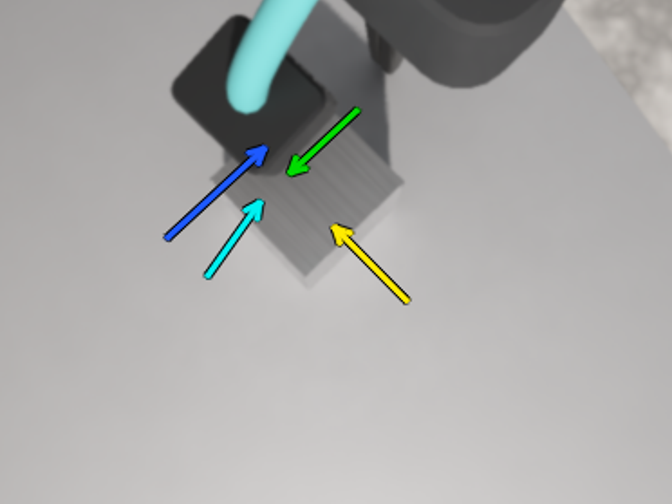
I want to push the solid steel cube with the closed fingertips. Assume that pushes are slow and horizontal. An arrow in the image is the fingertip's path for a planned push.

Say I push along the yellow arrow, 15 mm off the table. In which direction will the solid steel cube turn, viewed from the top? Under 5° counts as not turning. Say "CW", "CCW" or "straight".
straight
